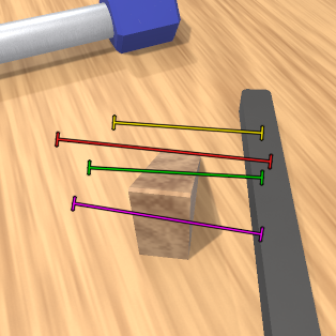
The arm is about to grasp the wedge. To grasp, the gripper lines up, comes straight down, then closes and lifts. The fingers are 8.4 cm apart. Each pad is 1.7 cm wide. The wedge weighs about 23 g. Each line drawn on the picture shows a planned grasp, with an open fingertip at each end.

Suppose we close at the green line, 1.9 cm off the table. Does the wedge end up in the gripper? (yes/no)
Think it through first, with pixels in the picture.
Open fingertips: (89, 167) and (262, 177)
Way in: clear.
The fingers overlap it by 1.1 cm from their tips.
Width at the pads: 2.2 cm
Once gripped, the pads press on it head-on.
Weight: about 23 g
Center of mass: (169, 197), 1.1 cm horizontally from the middle of where it's gripped
The pads can hold that.
Answer: yes
